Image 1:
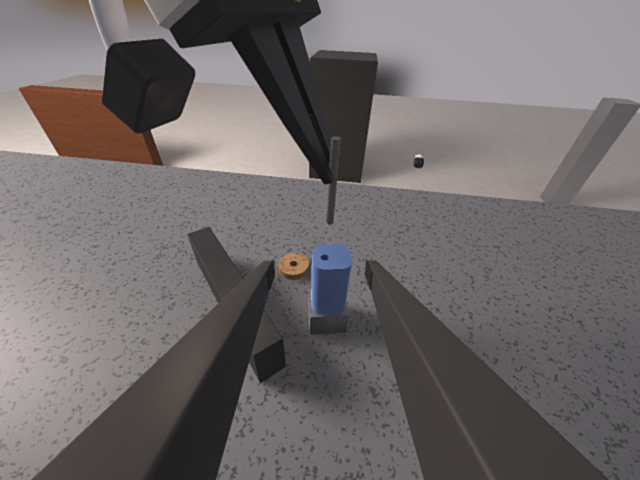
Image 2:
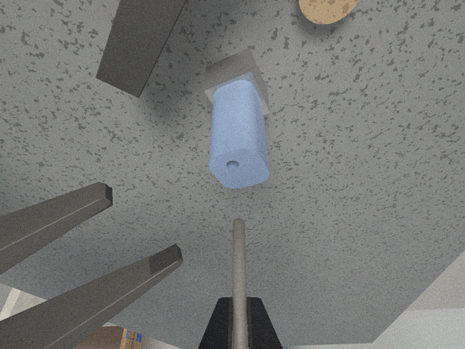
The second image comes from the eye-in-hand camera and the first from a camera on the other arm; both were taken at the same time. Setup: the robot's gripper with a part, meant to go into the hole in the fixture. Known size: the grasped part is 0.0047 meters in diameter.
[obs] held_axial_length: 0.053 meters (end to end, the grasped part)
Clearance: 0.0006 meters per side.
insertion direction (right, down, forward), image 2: [0.00, -0.79, 0.62]
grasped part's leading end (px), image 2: [238, 219]
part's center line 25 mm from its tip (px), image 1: [332, 188]
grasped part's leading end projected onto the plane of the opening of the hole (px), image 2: [238, 166]
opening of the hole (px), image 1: [324, 257]
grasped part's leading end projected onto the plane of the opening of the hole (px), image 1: [327, 255]
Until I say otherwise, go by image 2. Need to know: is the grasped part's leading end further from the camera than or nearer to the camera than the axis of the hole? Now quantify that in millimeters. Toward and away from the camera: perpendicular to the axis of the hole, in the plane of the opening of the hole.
1 mm further
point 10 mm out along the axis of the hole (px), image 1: [325, 246]
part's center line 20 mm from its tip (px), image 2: [239, 269]
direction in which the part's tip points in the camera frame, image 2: [0.00, -0.79, 0.61]
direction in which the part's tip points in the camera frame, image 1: [-0.04, 0.76, 0.65]
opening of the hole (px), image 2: [232, 164]
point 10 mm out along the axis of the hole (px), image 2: [232, 182]
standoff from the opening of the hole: 27 mm
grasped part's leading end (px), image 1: [329, 223]
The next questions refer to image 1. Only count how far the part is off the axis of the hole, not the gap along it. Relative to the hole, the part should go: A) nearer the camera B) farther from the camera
A
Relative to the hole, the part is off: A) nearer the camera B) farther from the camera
B
